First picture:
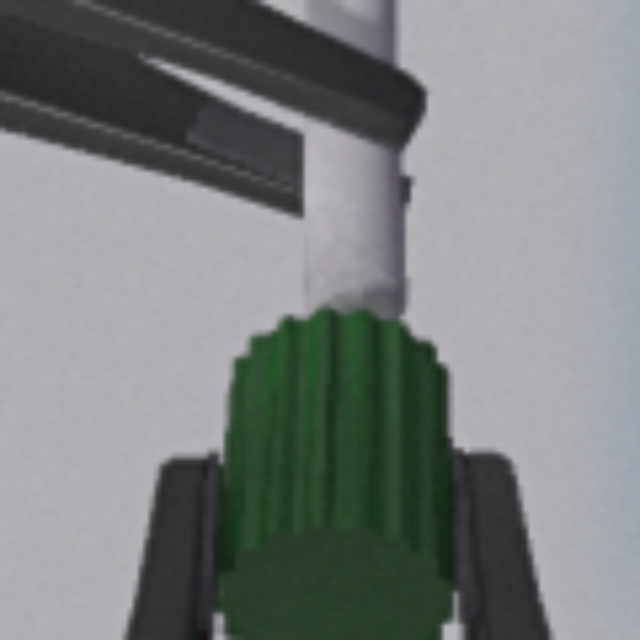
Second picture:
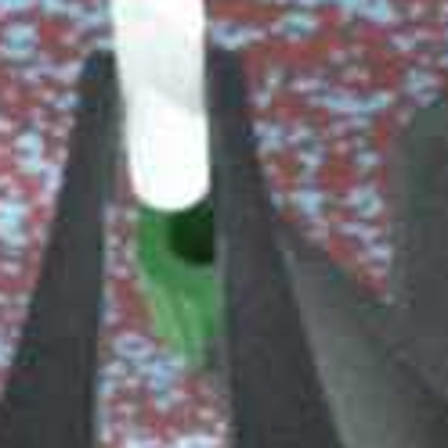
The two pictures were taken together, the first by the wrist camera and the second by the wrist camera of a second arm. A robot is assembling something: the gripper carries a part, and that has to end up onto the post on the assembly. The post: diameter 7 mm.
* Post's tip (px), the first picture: (356, 314)
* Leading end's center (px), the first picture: (340, 386)
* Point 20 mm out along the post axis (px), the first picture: (360, 570)
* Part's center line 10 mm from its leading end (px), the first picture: (337, 509)
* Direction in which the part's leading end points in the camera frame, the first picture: [0.01, -0.59, 0.81]
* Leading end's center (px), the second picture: (202, 230)
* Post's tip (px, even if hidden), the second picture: (170, 178)
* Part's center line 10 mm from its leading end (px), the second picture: (214, 277)
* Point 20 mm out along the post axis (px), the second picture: (178, 269)
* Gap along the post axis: 8.3 mm
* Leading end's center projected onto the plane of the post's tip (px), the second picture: (200, 191)
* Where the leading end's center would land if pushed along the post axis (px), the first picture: (339, 286)
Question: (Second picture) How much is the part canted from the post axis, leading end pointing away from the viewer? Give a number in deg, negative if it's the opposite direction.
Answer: +2
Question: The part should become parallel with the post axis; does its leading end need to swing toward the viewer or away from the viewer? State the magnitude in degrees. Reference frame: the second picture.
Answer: 2 deg toward
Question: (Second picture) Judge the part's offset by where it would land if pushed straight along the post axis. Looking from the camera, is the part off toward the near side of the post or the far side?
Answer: Near side
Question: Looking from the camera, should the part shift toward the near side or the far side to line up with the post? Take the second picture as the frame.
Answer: Far side
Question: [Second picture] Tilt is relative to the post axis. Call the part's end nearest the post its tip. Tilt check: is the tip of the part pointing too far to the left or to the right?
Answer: left
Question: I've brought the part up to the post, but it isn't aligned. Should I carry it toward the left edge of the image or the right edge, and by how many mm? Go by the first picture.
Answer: The right edge, 1.1 mm
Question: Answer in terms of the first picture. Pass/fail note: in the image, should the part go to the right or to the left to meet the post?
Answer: To the right
